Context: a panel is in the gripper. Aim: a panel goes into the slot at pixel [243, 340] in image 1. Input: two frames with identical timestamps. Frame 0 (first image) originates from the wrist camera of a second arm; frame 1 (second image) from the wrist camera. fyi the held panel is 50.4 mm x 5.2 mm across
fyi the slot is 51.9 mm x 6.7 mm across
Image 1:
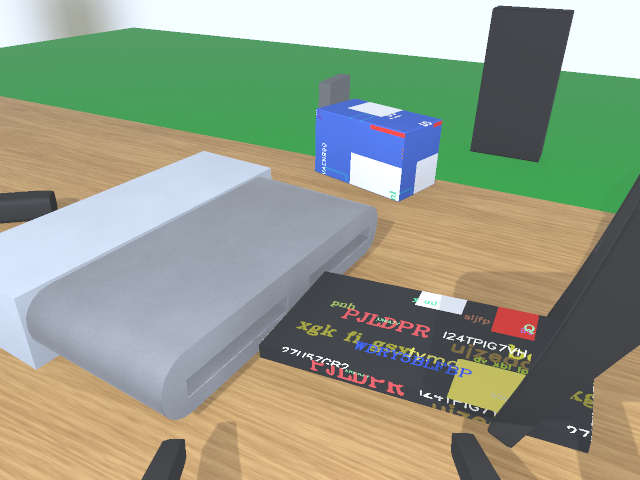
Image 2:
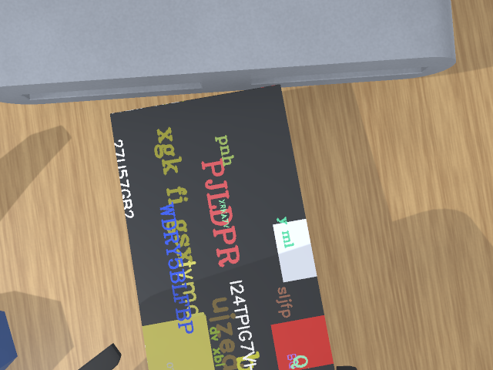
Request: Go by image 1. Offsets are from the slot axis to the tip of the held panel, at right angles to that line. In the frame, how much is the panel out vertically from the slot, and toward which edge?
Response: 16.6 mm, toward the top edge
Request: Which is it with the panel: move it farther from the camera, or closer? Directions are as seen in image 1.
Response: Move it closer to the camera, 17.7 mm.
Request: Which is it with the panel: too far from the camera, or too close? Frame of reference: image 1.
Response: Too far from the camera, 17.7 mm.
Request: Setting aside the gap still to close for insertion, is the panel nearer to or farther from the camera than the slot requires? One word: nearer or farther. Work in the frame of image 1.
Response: farther
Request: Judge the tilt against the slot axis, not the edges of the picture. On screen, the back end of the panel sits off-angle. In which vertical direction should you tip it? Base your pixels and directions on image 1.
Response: Down
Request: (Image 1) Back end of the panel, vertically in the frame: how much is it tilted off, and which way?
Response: 7°, up
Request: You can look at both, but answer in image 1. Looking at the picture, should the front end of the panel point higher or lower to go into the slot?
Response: higher
